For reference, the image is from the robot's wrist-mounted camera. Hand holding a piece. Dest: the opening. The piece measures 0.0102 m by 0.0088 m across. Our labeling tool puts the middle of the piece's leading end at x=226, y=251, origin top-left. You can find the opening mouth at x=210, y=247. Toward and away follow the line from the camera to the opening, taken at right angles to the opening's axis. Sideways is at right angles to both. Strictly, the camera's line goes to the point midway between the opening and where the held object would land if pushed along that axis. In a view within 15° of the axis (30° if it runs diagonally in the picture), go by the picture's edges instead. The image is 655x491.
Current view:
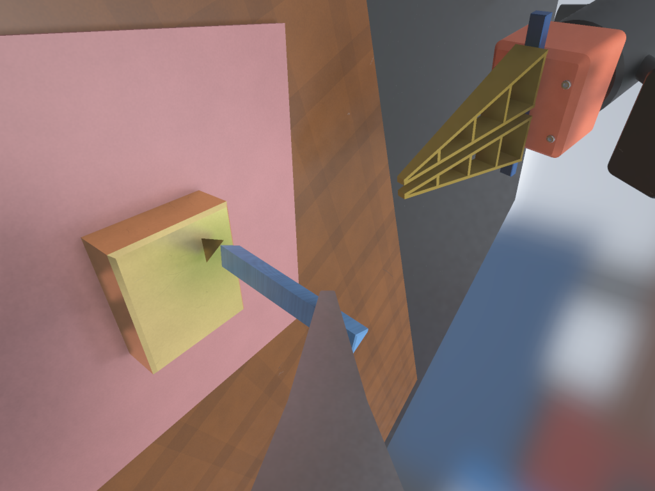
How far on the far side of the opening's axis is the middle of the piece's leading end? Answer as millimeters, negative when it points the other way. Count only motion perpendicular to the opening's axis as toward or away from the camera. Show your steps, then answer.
Tip at x=226, y=251, opening at x=210, y=247
Gap along the axis ≈ 7.0 mm
Pushed straight in, it lands at x=214, y=245
Its miss has a component of 2.3 px away from the camera
Scale that way ≈ 1.97 px/mm
Offset = 2.3 / 1.97 = 1.2 mm
Answer: 1.2
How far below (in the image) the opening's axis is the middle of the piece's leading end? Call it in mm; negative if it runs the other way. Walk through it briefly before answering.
Tip at x=226, y=251, opening at x=210, y=247
Gap along the axis ≈ 7.0 mm
Pushed straight in, it lands at x=214, y=245
Its miss has a component of 2.9 px up in the image
Scale that way ≈ 2.68 px/mm
Offset = 2.9 / 2.68 = 1.1 mm
Answer: -1.1
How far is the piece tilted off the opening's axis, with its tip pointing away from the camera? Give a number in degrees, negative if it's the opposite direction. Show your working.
Tip at x=226, y=251
50 mm back along its center line: x=334, y=324
If it were straight, that would be at x=336, y=306
The difference has a component of 7.6 px away from the camera
At about 1.37 px/mm, that's 7.6 / 1.37 = 5.5 mm
Its tail end leans asin(5.5 / 50) = 6° that way, so its tip points toward the camera
Answer: -6
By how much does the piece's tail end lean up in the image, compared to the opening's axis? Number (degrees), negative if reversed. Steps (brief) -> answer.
Tip at x=226, y=251
50 mm back along its center line: x=334, y=324
If it were straight, that would be at x=336, y=306
The difference has a component of 16.4 px down in the image
At about 3.29 px/mm, that's 16.4 / 3.29 = 5.0 mm
Its tail end leans asin(5.0 / 50) = 6° that way, so its tip points up in the image
Answer: -6
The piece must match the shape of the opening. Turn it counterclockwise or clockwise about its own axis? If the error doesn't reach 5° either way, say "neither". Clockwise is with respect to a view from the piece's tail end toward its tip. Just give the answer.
neither
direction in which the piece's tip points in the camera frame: [-0.79, -0.45, 0.42]
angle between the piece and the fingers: 54°
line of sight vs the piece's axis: 53°
